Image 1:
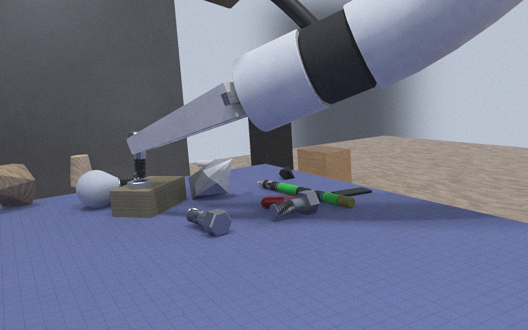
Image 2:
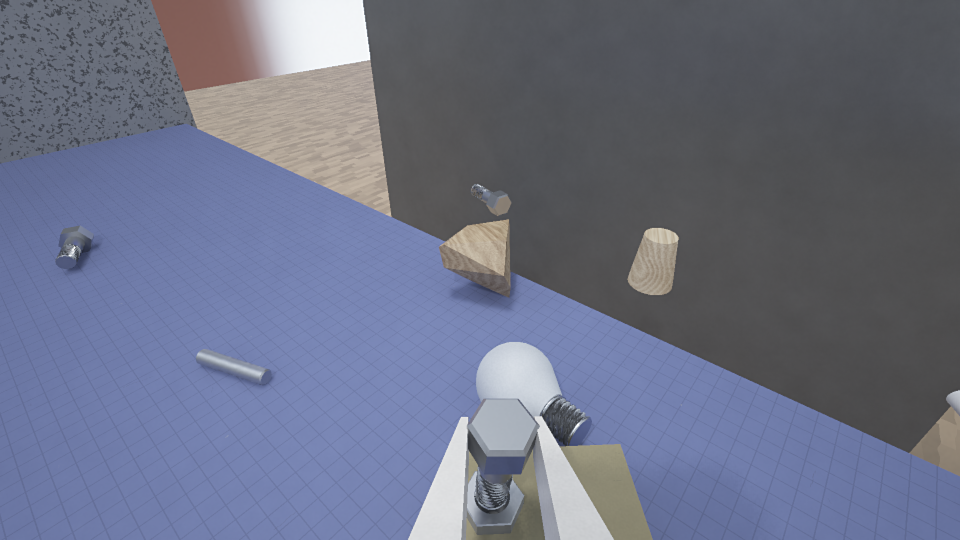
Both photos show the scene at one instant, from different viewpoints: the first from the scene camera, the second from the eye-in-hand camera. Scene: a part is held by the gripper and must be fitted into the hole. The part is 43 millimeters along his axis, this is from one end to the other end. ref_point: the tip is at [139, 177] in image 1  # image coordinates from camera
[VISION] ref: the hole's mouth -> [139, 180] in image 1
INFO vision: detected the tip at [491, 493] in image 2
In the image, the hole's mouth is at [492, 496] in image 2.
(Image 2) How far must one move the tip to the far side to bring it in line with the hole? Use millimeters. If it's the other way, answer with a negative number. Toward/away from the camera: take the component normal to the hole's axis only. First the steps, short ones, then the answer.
Image 2: tip at [491, 493], hole at [492, 496]
Image 1: tip at [139, 177], hole at [139, 180]
Let g be the gap along the axis, d the offset away from image 2's camera, and s the offset to the right in image 2
s ≈ -0.3 mm
In image 2 it looks 0.8 mm out along the axis: 0.48 g + 0.87 d = 0.8
In image 1 it looks 2.8 mm out along the axis: 0.98 g + 0.11 d + 0.14 s = 2.8
Solving: g = 3.0 mm, d = -0.7 mm
So: 0.7

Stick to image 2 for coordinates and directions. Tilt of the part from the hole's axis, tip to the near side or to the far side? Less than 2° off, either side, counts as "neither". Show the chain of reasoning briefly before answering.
Tip at [491, 493]
30 mm back along its center line: [499, 447]
If it were straight, that would be at [491, 440]
The difference has a component of 6.3 px to the near side
At about 2.85 px/mm, that's 6.3 / 2.85 = 2.2 mm
Its rear end leans asin(2.2 / 30) = 4° that way, so its tip points to the far side
So: Far side

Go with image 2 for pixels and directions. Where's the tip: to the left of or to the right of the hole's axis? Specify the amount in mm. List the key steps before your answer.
Tip at [491, 493], hole at [492, 496]
Gap along the axis ≈ 3.0 mm
Pushed straight in, it lands at [491, 497]
Its miss has a component of 0.8 px left
Scale that way ≈ 2.83 px/mm
Offset = 0.8 / 2.83 = 0.3 mm
So: Left, 0.3 mm

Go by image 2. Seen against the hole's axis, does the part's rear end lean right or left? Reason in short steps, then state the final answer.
Tip at [491, 493]
30 mm back along its center line: [499, 447]
If it were straight, that would be at [491, 440]
The difference has a component of 7.9 px right
At about 3.23 px/mm, that's 7.9 / 3.23 = 2.4 mm
Its rear end leans asin(2.4 / 30) = 5° that way, so its tip points left
So: Right

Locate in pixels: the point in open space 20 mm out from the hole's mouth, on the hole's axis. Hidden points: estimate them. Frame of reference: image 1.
[137, 160]

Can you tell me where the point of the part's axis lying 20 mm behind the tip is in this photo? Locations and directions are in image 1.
[139, 156]

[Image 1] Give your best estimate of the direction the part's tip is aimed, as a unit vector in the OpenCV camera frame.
[-0.03, 0.99, 0.12]

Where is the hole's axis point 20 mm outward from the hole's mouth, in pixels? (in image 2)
[492, 463]

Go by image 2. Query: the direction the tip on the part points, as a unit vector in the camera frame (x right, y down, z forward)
[-0.07, 0.78, 0.62]

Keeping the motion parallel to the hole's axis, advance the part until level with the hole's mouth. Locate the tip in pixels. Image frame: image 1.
[140, 181]

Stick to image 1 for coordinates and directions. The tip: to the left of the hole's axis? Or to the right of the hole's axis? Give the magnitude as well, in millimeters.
Right, 0.4 mm

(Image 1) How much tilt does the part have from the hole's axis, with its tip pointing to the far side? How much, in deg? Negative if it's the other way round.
-1
